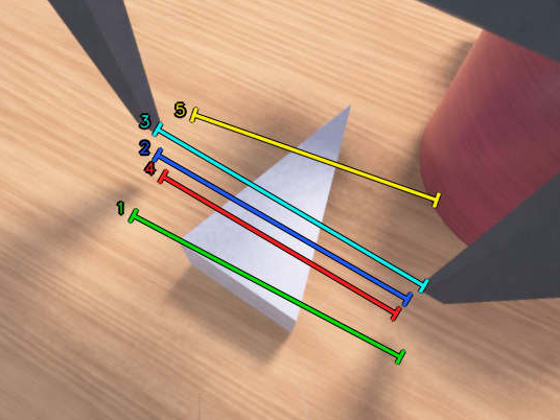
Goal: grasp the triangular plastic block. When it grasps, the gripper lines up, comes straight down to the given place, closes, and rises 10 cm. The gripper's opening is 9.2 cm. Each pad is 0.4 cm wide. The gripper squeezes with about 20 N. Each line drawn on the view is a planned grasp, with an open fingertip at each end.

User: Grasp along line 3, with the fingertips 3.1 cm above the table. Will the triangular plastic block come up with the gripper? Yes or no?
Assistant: No
